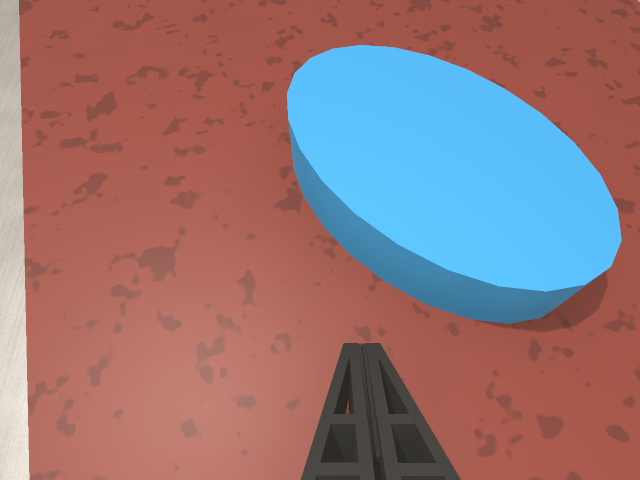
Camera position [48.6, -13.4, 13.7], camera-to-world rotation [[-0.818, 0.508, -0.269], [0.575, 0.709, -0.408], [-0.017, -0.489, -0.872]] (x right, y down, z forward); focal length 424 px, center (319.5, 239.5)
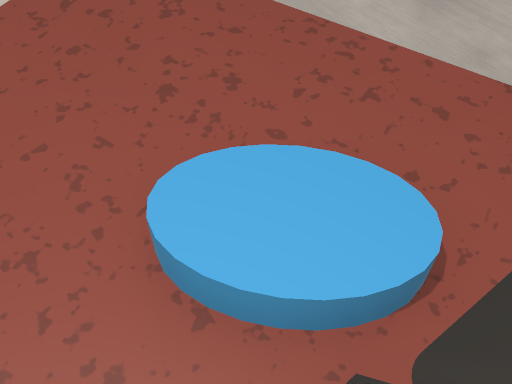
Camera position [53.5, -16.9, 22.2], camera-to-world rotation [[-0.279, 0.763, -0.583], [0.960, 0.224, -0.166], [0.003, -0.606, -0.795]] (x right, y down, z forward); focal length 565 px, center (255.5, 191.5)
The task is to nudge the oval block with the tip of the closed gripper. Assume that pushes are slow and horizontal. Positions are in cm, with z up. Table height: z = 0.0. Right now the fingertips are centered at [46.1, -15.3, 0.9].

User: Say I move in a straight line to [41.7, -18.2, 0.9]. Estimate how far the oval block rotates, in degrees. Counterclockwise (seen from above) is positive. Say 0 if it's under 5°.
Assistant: 0

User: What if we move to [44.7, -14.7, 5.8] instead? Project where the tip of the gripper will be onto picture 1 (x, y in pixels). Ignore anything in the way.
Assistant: [451, 286]

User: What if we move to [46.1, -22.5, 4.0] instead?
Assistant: [221, 140]
